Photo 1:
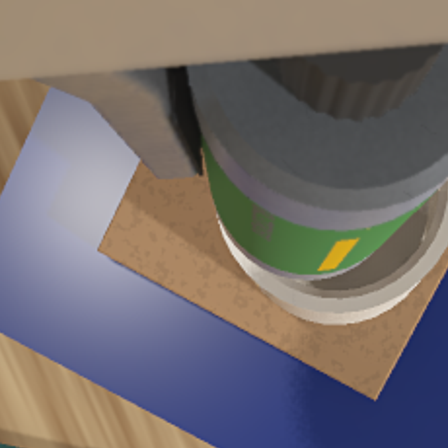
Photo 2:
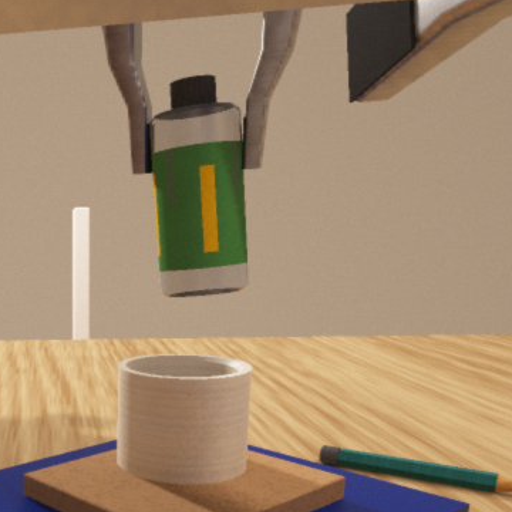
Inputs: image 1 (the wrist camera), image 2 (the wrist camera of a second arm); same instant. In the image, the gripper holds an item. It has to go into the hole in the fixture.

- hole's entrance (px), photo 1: (337, 185)
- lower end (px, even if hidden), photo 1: (306, 184)
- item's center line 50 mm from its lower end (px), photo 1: (330, 103)
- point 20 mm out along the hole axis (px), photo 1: (338, 164)
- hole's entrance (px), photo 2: (183, 365)
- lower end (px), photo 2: (204, 292)
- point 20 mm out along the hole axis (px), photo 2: (185, 320)
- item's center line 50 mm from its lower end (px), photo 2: (197, 173)
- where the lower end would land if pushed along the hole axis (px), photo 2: (201, 363)
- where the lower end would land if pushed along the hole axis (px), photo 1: (310, 214)
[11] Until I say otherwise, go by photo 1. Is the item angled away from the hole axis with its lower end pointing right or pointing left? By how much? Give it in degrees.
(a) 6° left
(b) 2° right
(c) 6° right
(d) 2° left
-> a
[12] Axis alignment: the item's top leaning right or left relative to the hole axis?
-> right
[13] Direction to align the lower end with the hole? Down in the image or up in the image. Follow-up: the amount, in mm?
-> up, 6 mm
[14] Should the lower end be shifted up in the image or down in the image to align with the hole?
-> up
